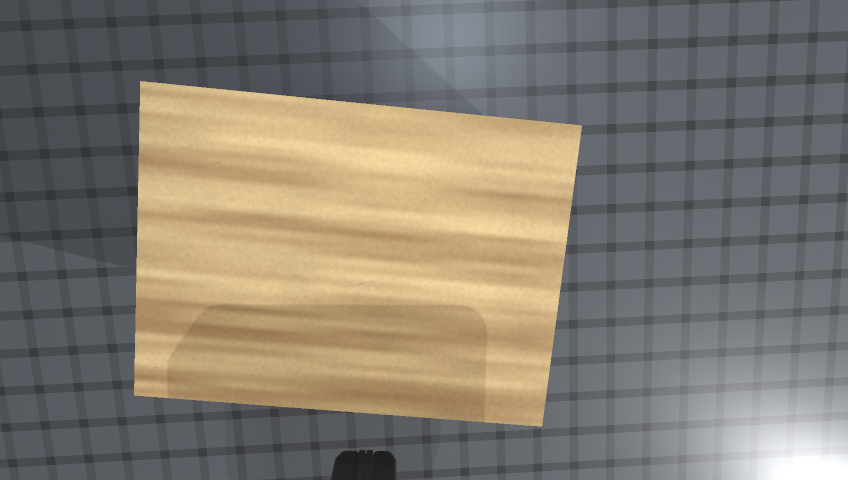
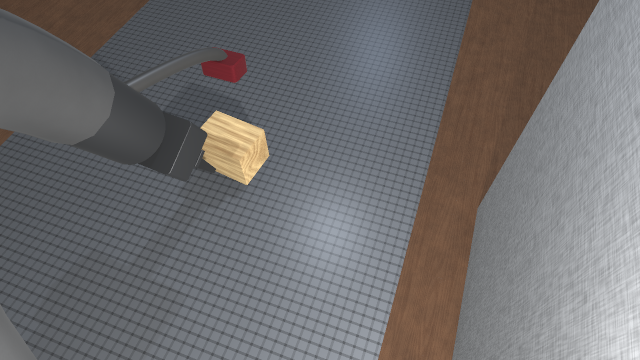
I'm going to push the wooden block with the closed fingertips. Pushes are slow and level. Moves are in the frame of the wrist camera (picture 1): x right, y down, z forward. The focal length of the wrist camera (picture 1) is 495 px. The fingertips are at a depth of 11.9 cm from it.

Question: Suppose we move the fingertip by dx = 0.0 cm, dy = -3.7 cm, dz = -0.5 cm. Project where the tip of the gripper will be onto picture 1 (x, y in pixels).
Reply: (365, 306)

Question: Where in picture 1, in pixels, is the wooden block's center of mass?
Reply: (366, 242)

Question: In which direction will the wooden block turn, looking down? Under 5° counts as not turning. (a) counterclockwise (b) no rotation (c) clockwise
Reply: b

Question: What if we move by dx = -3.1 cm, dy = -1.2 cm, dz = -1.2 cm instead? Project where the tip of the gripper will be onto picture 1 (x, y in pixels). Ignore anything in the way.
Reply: (219, 426)

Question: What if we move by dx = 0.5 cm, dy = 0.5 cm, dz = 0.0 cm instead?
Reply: (389, 478)
